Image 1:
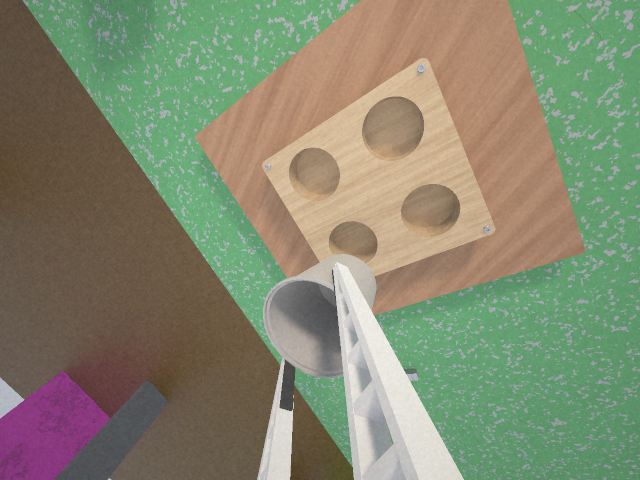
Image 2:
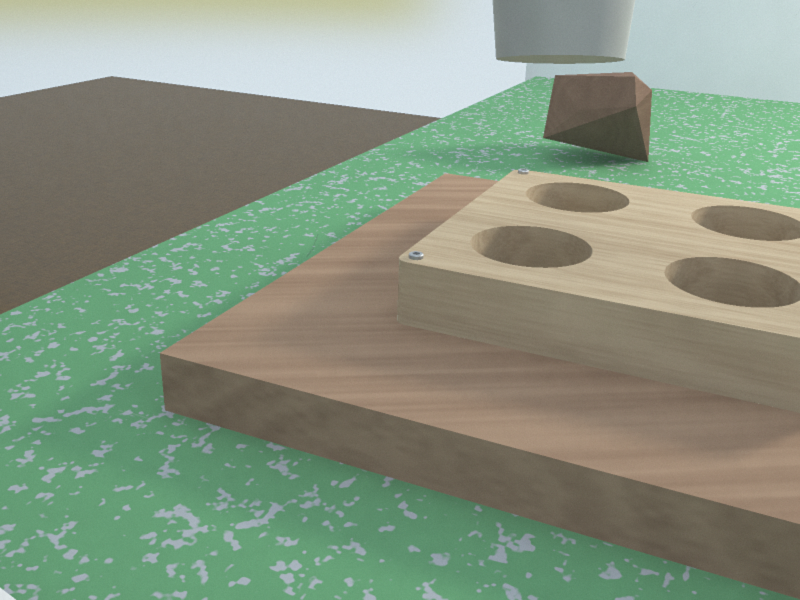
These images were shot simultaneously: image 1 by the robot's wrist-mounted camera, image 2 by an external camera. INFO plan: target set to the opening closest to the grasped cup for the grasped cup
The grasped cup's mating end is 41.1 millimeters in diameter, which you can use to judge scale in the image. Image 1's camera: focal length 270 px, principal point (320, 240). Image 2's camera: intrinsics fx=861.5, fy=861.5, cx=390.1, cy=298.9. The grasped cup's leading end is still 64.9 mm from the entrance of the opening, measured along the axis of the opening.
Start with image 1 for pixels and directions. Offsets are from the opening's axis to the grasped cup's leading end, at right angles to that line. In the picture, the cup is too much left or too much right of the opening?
Too much right
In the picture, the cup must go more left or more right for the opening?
More left
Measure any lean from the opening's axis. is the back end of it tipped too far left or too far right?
left
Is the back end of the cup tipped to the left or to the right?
left
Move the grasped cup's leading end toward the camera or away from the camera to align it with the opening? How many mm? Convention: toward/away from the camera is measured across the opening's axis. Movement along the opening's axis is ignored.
2.0 mm away
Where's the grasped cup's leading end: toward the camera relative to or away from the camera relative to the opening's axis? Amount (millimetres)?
2.0 mm toward
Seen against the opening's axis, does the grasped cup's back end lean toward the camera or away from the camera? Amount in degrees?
4° toward
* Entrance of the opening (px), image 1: (352, 244)
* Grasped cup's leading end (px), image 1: (345, 283)
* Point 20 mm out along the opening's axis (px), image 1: (349, 254)
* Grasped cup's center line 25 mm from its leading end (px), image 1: (332, 301)
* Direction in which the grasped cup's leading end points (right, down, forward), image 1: [0.40, -0.27, 0.88]
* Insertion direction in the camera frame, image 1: [0.23, -0.40, 0.89]
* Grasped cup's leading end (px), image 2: (559, 59)
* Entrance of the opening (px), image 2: (530, 245)
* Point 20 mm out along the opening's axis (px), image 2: (536, 191)
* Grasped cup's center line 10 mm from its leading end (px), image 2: (561, 27)
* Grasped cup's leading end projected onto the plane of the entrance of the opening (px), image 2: (540, 247)
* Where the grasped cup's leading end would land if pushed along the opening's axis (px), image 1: (356, 243)
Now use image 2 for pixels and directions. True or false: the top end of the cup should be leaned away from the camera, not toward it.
False
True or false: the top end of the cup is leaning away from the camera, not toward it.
True
